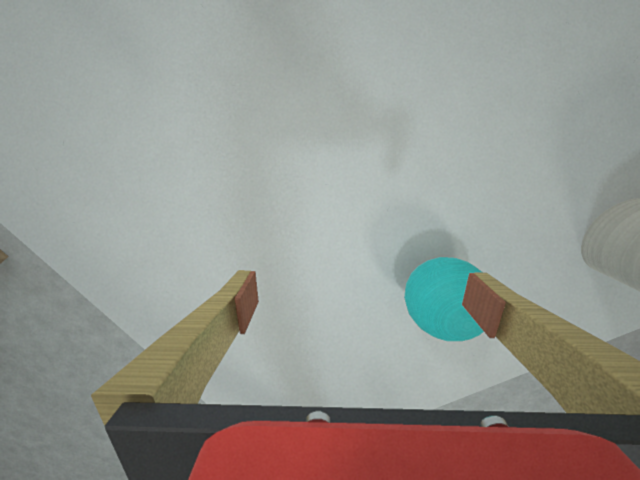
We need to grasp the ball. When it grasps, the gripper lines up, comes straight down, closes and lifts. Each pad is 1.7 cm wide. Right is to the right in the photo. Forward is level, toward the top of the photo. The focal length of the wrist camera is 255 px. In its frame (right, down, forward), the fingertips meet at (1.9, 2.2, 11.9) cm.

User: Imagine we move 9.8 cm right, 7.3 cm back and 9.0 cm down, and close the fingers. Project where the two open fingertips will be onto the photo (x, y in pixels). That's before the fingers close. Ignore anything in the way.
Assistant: (400, 305) and (509, 306)

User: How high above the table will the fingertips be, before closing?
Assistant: 3.0 cm

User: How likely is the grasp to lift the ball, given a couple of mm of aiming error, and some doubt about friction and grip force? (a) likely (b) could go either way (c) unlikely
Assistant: a
